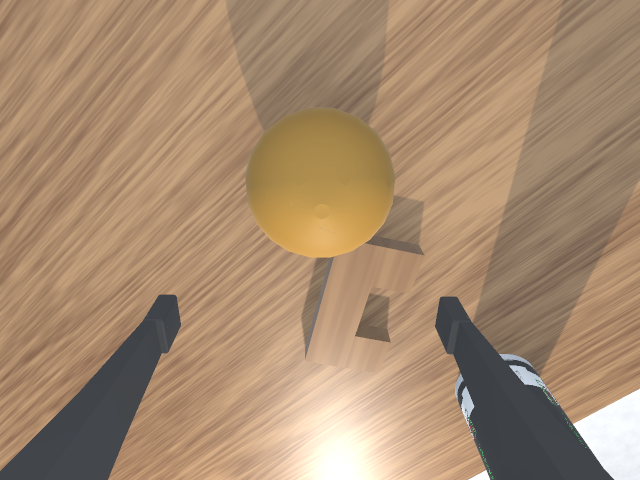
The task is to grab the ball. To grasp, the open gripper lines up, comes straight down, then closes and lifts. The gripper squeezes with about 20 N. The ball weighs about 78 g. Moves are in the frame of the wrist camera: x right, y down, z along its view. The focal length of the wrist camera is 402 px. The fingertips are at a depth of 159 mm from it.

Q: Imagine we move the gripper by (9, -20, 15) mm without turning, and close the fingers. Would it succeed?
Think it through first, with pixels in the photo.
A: Open fingertips: (211, 258) and (446, 260)
Their height above the table: 43 mm
Way in: clear.
The fingers overlap it by 9 mm from their tips.
They meet a corner or a slope.
That's too steep for friction to hold.
Answer: No
